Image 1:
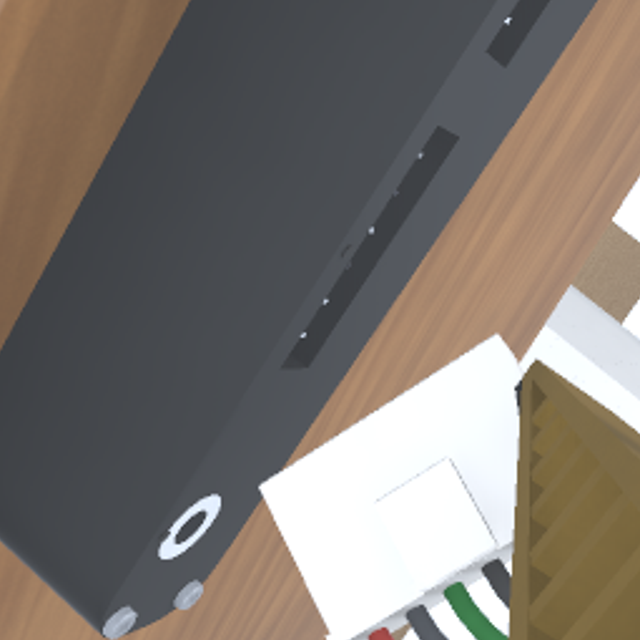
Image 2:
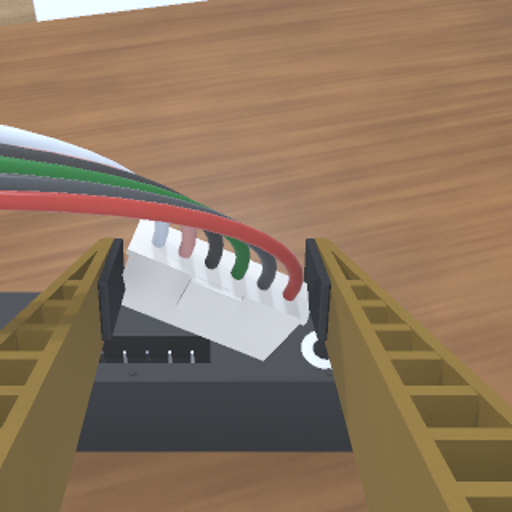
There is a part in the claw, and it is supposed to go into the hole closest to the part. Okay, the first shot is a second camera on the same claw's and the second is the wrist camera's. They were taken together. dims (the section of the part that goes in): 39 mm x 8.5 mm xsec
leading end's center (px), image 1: [385, 417]
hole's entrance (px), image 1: [368, 255]
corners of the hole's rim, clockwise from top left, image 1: [437, 125], [459, 137], [308, 368], [279, 369]
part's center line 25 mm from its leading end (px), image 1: [468, 571]
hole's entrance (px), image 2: [135, 349]
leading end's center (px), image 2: [193, 316]
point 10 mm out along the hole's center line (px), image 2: [131, 325]
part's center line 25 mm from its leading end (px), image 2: [223, 269]
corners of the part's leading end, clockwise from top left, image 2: [124, 272], [270, 331], [262, 361], [112, 301]
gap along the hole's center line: 16.1 mm
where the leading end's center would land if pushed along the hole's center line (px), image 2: [195, 356]
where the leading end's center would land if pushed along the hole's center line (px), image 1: [301, 346]
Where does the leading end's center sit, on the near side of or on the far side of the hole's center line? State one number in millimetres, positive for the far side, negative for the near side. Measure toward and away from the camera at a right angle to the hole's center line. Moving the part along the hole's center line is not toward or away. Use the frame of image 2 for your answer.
-4.2
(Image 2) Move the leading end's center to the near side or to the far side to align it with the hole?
far side
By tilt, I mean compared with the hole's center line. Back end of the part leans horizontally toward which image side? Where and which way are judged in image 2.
Right
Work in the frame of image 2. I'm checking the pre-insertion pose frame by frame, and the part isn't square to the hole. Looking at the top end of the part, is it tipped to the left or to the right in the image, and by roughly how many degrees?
To the right, about 14.3°
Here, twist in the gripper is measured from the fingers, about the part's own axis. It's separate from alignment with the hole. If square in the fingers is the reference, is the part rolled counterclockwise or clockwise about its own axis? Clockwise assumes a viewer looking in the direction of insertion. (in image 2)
clockwise
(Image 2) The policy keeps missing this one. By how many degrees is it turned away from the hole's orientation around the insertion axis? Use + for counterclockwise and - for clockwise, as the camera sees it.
-14.2°
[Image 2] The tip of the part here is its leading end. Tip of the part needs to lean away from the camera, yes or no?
No
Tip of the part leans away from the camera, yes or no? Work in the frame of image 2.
Yes
